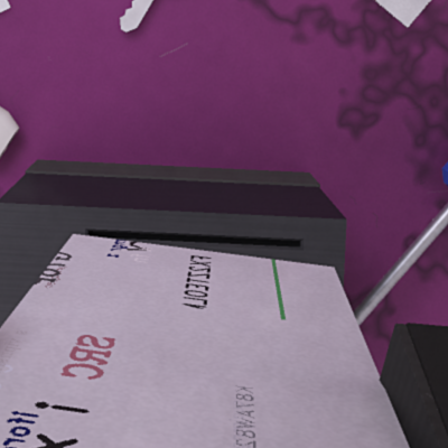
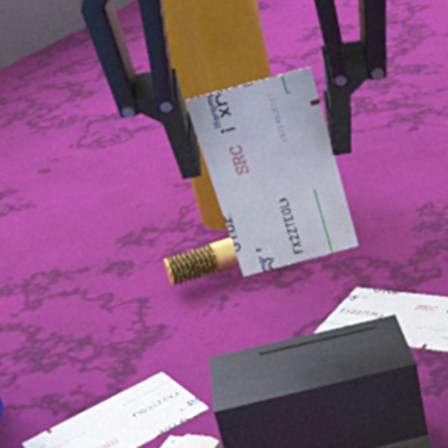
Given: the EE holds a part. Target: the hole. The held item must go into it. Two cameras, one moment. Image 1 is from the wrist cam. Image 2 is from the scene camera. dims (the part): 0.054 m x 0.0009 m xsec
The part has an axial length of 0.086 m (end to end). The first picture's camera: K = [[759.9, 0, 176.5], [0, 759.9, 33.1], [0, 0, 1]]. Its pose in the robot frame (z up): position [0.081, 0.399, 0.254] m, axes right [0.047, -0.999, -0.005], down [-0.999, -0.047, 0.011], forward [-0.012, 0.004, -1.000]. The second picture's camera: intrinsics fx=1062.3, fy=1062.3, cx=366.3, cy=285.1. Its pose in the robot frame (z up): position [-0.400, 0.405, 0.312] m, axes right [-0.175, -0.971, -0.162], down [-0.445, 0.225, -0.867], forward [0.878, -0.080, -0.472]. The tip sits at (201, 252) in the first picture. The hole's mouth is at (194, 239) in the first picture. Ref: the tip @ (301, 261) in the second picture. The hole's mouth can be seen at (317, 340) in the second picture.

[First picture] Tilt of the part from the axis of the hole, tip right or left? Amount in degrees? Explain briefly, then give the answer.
Tip at (201, 252)
50 mm back along its center line: (186, 357)
If it were straight, that would be at (211, 358)
The difference has a component of 24.8 px left
At about 7.12 px/mm, that's 24.8 / 7.12 = 3.5 mm
Its tail end leans asin(3.5 / 50) = 4° that way, so its tip points right
=> Right, 4°

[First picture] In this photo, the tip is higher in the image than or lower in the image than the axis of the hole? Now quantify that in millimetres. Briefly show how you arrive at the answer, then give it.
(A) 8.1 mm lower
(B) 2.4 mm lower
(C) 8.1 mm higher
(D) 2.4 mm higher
Tip at (201, 252), hole at (194, 239)
Gap along the axis ≈ 37.9 mm
Pushed straight in, it lands at (197, 207)
Its miss has a component of 31.7 px up in the image
Scale that way ≈ 3.89 px/mm
Offset = 31.7 / 3.89 = 8.1 mm
=> C

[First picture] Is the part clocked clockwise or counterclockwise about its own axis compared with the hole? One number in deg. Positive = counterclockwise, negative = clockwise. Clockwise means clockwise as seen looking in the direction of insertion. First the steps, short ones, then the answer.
Across its tip, its midline runs from (79, 236) to (326, 268)
Matched to the hole, that would run from (79, 243) to (327, 260)
So it's rolled about 3° clockwise
=> -3

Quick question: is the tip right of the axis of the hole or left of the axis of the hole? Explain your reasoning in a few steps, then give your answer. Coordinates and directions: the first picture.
Tip at (201, 252), hole at (194, 239)
Gap along the axis ≈ 37.9 mm
Pushed straight in, it lands at (197, 207)
Its miss has a component of 3.5 px right
Scale that way ≈ 3.91 px/mm
Offset = 3.5 / 3.91 = 0.9 mm
=> Right

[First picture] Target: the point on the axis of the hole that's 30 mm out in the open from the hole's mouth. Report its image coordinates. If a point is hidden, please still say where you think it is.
(196, 278)

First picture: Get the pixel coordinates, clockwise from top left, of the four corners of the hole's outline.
(90, 231), (298, 241), (298, 247), (90, 237)

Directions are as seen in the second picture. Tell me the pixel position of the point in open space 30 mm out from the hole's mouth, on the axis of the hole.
(305, 284)

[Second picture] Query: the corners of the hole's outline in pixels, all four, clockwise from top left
(261, 352), (373, 326), (373, 327), (261, 354)

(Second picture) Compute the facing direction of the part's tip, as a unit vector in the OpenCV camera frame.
[0.23, 0.85, 0.48]

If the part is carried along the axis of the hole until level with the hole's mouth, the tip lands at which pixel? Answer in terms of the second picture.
(316, 331)

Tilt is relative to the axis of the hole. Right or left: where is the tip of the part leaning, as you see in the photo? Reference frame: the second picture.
right

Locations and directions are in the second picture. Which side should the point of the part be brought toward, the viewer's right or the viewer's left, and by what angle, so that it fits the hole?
The viewer's left, 4°
